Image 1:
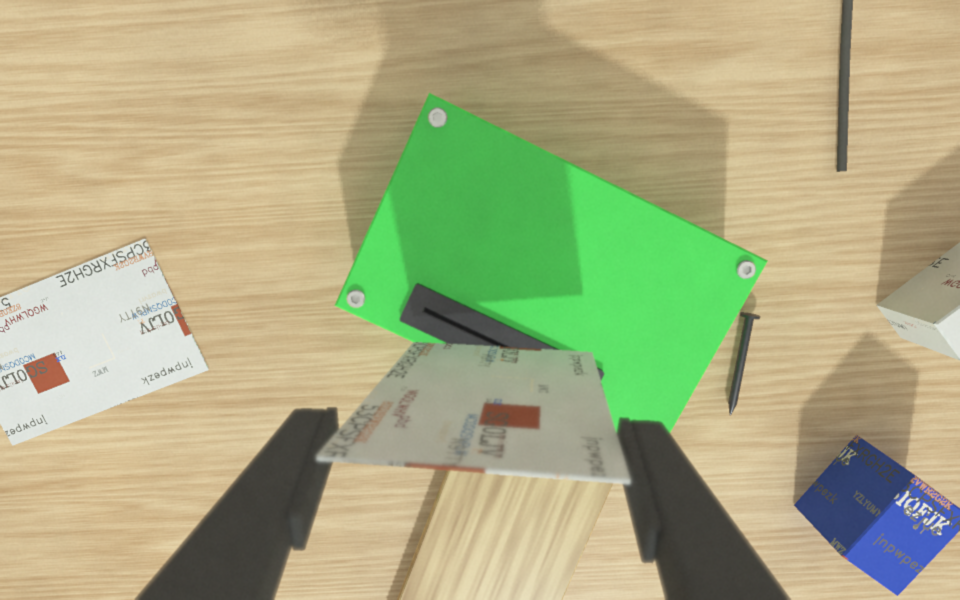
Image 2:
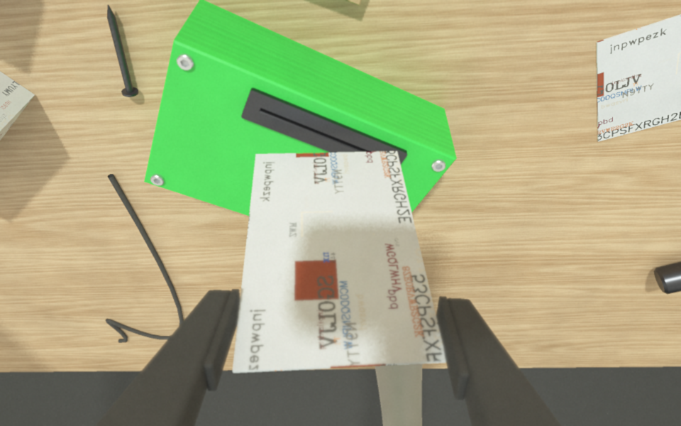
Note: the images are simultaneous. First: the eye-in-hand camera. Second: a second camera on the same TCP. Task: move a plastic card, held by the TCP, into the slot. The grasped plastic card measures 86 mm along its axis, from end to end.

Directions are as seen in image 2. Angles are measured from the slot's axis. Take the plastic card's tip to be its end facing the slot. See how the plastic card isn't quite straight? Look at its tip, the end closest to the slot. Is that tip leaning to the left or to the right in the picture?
Left
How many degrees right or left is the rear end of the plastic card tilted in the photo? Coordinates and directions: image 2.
5.1° right.
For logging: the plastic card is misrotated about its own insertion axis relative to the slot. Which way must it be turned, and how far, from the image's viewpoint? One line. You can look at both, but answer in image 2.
clockwise 23.7 degrees
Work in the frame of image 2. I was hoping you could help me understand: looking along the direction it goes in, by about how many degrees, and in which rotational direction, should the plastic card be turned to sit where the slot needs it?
23.7° clockwise
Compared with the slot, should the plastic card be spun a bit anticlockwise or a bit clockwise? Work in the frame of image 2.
clockwise
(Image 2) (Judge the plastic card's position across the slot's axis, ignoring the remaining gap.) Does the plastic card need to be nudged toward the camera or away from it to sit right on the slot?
Toward it
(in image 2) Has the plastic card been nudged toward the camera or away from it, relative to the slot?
Away from it
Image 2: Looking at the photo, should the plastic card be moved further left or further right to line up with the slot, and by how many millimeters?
Further left, 1 mm
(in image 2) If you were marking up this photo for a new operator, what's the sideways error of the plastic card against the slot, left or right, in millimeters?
Right, 1 mm
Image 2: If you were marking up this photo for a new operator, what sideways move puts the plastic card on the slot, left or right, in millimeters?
Left, 1 mm
